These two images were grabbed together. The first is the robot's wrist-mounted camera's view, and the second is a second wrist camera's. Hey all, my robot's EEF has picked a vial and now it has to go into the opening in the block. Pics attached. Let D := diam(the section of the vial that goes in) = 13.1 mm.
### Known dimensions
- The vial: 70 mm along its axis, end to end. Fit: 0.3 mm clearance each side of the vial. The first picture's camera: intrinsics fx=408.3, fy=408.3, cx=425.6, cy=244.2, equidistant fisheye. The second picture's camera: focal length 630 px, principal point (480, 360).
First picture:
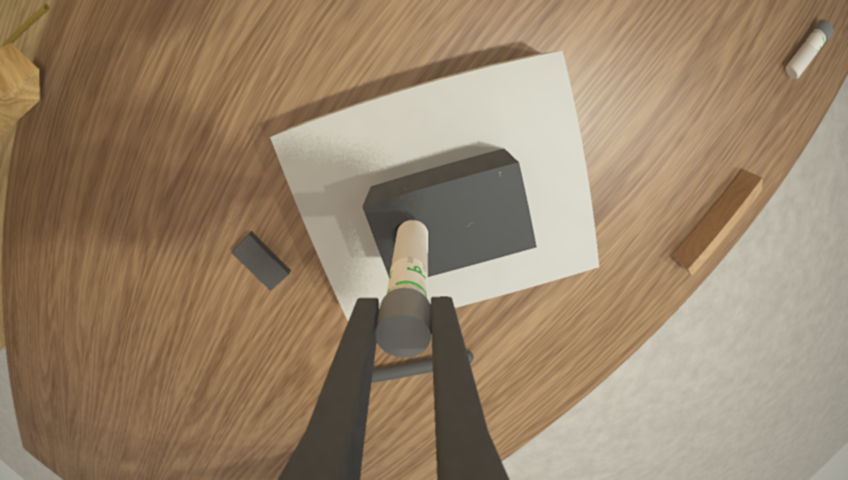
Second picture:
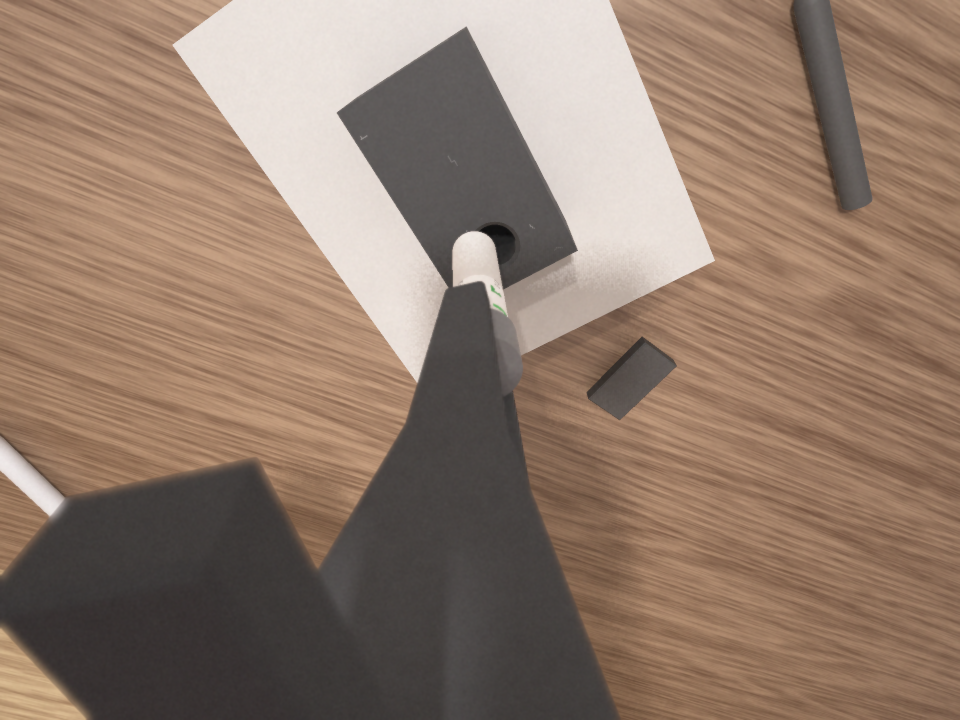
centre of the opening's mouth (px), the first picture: (406, 237)
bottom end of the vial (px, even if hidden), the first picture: (412, 233)
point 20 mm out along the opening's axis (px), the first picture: (404, 257)
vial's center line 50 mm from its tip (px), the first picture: (406, 298)
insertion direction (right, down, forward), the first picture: [-0.01, -0.41, 0.91]
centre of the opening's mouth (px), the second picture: (494, 246)
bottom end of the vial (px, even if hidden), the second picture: (474, 251)
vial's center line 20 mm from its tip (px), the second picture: (476, 276)
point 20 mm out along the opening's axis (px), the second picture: (496, 269)
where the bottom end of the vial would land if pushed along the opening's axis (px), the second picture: (474, 241)
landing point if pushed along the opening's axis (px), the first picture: (413, 225)
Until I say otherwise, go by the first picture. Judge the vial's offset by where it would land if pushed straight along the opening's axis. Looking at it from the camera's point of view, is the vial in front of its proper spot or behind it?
front
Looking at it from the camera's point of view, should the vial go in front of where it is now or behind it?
behind
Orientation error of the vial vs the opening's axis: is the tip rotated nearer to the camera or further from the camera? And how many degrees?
nearer, 2 degrees
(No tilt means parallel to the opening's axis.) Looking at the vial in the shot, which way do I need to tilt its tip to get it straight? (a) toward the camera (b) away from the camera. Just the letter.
b
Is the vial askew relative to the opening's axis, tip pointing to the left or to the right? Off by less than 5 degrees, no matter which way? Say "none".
none
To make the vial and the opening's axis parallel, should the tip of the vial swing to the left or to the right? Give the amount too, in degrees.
left, 1 degree
